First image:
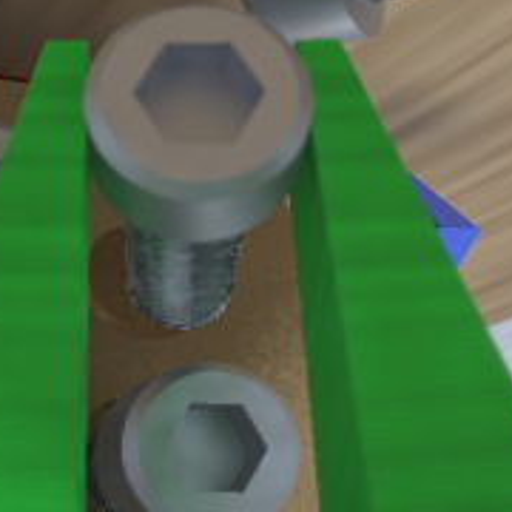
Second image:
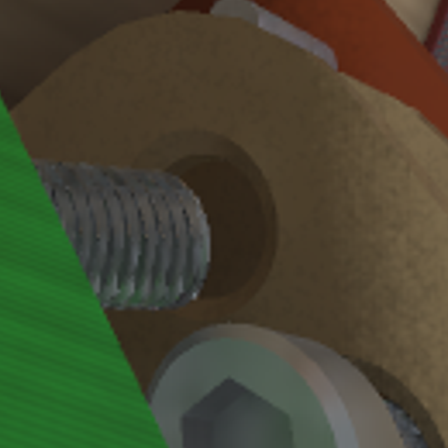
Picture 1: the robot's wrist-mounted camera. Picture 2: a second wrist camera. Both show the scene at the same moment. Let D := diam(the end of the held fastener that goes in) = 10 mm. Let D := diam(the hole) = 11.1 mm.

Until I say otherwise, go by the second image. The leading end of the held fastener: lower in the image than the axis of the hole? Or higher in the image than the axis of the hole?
lower
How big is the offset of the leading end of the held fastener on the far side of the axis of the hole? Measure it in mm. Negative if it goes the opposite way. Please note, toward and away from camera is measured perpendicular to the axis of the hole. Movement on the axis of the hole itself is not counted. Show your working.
The second image: tip at (166, 239), hole at (194, 221)
The first image: tip at (179, 281), hole at (147, 268)
Let g be the gap along the axis, d the offset away from the second image's camera, and s the offset downward in the second image
s ≈ 2.0 mm
In the second image it looks 1.8 mm out along the axis: 0.46 g + 0.89 d - 0.01 s = 1.8
In the first image it looks 2.7 mm across the axis (down is positive): -1.0 d + 0.07 s = 2.7
Solving: g = 8.9 mm, d = -2.6 mm
=> -2.6
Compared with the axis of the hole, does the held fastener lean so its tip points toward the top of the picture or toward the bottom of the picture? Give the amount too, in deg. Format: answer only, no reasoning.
9° up
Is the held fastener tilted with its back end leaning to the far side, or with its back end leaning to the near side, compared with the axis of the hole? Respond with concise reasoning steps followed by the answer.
If it were straight, the held fastener would be seen about 28° from end-on
It's seen about 45° from end-on
Its back end leans 45 - 28 = 17° to the far side, so its tip points to the near side
=> far side
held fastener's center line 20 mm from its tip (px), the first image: (188, 203)
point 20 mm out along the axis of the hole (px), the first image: (221, 219)
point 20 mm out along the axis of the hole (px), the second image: (70, 180)
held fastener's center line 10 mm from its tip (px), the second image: (69, 233)
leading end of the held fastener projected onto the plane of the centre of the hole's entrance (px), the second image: (218, 255)
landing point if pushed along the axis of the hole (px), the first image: (148, 300)
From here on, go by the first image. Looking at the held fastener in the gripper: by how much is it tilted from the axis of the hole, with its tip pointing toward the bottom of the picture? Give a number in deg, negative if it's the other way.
6
